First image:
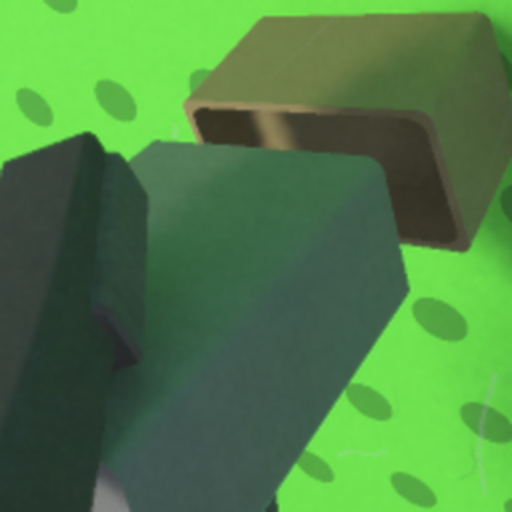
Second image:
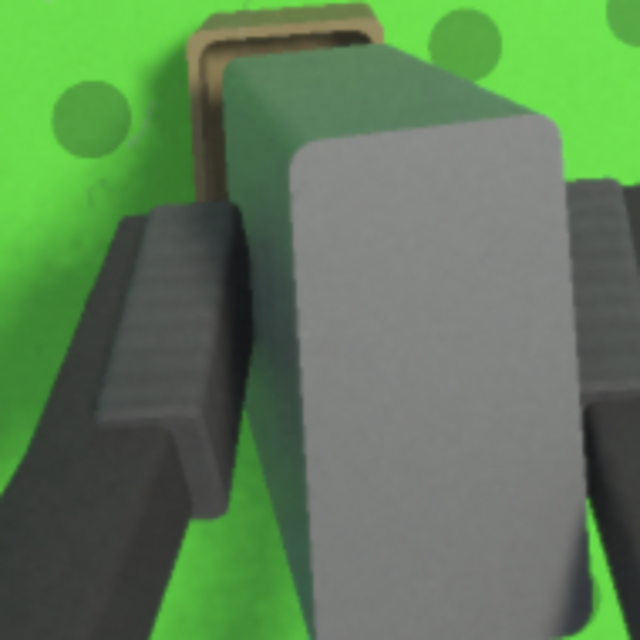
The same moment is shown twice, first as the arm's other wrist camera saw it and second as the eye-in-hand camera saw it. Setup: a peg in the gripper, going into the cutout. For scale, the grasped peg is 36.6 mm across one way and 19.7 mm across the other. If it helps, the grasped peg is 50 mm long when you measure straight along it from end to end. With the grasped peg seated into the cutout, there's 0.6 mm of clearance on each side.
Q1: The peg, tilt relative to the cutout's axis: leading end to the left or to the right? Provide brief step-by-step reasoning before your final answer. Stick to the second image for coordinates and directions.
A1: Leading end at (321, 218)
30 mm back along its center line: (382, 304)
If it were straight, that would be at (325, 312)
The difference has a component of 57.3 px to the right
At about 11.87 px/mm, that's 57.3 / 11.87 = 4.8 mm
Its back end leans asin(4.8 / 30) = 9° that way, so its leading end points to the left
Final answer: left
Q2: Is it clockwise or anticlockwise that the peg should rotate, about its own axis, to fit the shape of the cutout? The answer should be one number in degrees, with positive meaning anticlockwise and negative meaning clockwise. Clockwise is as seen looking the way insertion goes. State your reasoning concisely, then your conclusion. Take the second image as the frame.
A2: Across its leading end, its midline runs from (230, 231) to (409, 206)
Matched to the cutout, that would run from (230, 231) to (409, 206)
So it's rolled about 0°
Final answer: 0
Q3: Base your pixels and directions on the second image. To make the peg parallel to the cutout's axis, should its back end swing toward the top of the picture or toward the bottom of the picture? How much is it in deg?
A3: down, 1°
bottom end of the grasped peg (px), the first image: (270, 214)
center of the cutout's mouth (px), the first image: (317, 172)
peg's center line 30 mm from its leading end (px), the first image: (129, 361)
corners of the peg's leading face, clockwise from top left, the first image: (146, 138), (380, 157), (412, 300), (181, 259)
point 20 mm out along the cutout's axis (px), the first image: (249, 272)
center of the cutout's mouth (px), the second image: (295, 193)
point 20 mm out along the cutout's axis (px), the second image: (293, 241)
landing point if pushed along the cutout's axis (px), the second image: (320, 191)
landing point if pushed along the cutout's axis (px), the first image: (310, 155)
